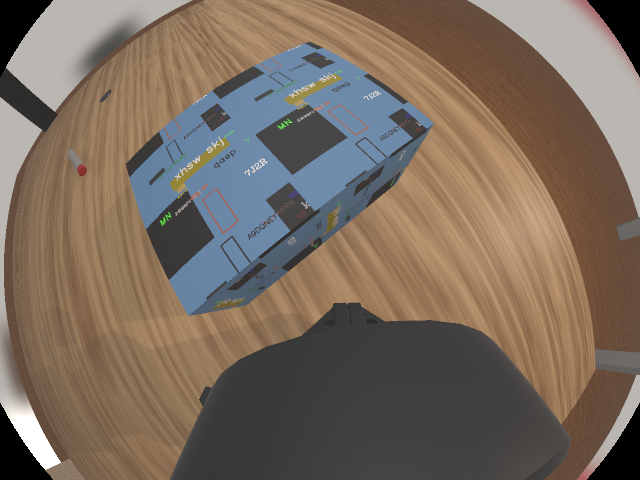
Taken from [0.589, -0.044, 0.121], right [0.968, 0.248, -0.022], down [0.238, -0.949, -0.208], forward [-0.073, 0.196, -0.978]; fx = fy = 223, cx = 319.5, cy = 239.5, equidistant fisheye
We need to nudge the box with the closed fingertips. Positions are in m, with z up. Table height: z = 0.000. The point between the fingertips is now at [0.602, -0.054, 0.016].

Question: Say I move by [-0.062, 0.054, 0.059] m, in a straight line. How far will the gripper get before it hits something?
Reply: About 0.034 m
